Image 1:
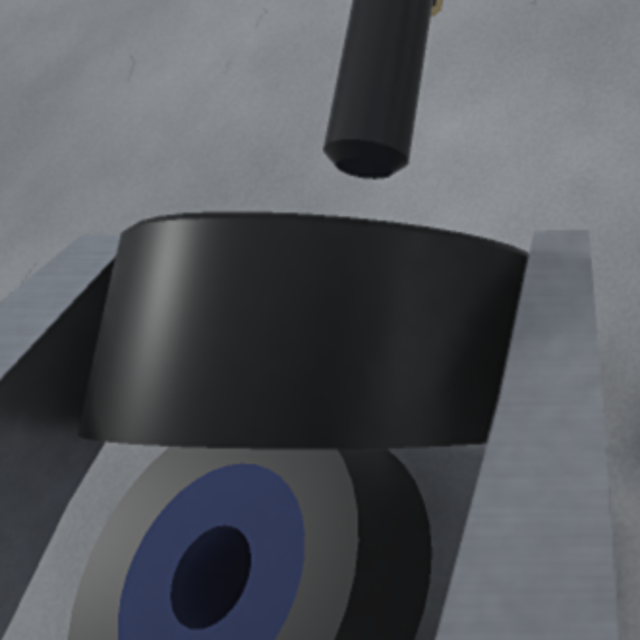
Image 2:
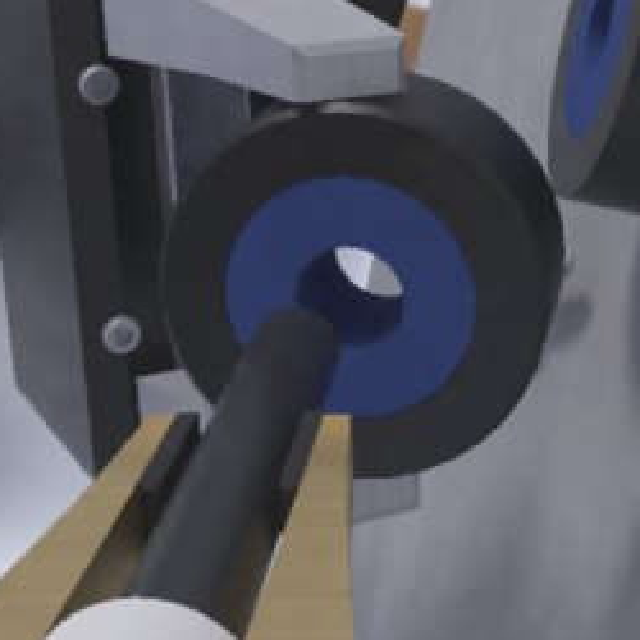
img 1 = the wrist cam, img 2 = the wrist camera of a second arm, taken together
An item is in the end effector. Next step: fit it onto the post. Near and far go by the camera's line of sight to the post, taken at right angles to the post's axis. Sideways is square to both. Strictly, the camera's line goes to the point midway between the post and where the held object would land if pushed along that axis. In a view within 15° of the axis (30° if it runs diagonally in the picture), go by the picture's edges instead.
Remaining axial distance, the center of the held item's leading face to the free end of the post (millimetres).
8 mm

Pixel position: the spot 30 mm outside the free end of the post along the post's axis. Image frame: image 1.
(314, 457)

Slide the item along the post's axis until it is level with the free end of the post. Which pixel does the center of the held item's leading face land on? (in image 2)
(339, 327)

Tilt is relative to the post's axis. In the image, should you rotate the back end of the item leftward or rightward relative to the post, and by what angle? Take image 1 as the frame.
Leftward, 2°

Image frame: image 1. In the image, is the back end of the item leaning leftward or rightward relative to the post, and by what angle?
Rightward, 2°

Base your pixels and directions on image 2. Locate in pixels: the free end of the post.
(297, 343)

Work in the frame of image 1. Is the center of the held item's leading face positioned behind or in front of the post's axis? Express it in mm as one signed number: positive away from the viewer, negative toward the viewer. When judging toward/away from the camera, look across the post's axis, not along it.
5

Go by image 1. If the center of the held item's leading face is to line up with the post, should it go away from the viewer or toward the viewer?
Toward

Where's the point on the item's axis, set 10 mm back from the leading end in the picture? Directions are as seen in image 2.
(368, 271)

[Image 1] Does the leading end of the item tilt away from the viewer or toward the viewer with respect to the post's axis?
Toward

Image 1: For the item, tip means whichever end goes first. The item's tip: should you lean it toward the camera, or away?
away

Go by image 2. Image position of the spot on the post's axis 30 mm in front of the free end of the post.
(334, 256)

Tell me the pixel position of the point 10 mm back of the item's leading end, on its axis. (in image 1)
(339, 343)

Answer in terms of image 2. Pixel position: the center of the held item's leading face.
(349, 300)

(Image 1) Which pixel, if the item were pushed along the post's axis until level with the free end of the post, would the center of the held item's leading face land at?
(363, 183)

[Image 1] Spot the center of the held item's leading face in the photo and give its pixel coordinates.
(351, 252)

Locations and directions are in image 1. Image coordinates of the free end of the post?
(364, 169)
